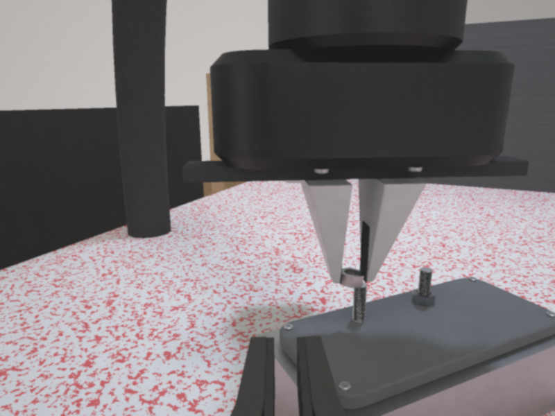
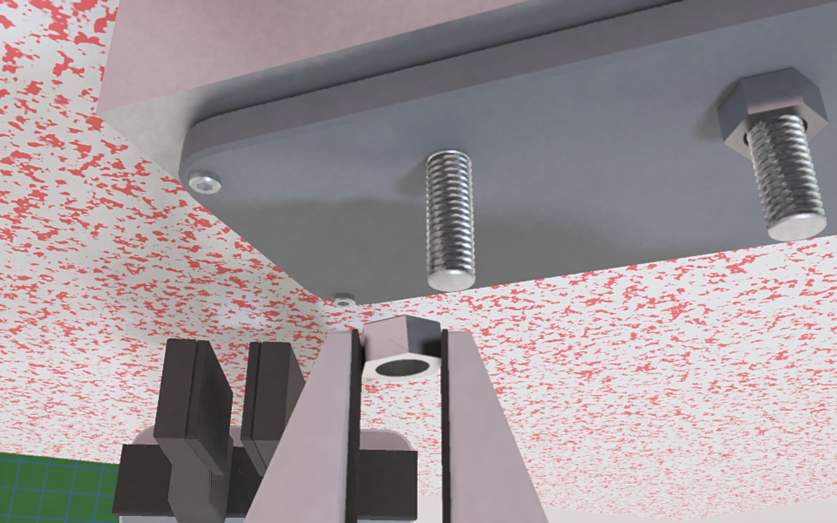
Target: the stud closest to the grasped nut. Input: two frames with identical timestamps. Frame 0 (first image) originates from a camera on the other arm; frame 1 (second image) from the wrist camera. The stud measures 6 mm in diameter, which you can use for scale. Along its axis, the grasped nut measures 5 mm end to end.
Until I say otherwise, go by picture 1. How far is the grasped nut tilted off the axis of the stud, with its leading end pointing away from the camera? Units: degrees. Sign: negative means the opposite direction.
-1
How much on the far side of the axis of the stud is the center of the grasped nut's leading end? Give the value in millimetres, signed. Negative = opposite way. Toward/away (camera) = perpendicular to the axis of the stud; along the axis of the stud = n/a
-7.7
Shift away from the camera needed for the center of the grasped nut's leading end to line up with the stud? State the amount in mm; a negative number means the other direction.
7.7
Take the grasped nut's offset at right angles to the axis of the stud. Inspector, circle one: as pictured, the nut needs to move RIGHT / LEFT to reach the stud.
Right
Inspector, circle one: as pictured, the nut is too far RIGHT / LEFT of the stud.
Left
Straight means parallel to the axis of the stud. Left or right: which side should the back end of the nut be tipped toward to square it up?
Left
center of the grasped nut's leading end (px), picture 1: (350, 283)
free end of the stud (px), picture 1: (360, 284)
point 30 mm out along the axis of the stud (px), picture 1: (364, 220)
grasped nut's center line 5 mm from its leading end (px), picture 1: (351, 272)
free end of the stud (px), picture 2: (451, 282)
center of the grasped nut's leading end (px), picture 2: (399, 329)
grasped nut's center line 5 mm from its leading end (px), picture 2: (402, 367)
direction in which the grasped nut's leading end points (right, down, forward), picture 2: [-0.09, -0.90, 0.43]
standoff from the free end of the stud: 3.8 mm
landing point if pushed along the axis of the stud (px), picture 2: (399, 302)
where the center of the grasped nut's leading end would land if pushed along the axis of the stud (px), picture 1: (349, 291)
